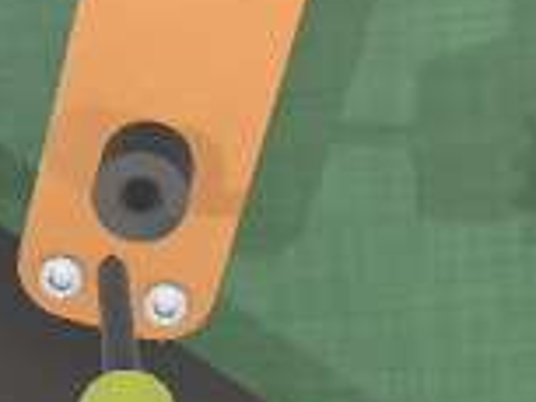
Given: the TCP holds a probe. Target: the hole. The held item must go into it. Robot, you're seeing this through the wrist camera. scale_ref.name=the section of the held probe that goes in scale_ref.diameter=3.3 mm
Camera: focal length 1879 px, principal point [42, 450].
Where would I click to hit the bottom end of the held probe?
[110, 254]

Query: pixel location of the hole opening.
[140, 198]

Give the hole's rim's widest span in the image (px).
36 px

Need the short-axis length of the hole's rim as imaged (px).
33 px

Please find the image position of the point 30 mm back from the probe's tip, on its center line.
[121, 369]

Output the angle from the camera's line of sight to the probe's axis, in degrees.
20.8°

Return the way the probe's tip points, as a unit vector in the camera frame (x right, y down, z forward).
[0.00, -0.45, 0.89]

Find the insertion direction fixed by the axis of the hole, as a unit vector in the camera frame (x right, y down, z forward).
[0.13, -0.49, 0.86]

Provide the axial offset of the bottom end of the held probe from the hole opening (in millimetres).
8.3 mm

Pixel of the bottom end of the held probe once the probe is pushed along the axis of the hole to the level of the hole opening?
[117, 225]

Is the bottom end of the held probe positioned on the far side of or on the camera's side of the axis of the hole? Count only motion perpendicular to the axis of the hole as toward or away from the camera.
far side

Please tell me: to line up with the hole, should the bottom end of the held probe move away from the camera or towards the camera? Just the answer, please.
towards

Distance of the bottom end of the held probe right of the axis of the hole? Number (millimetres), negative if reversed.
-1.7

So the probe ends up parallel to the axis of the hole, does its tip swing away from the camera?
no

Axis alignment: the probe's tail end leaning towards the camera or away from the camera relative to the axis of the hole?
towards
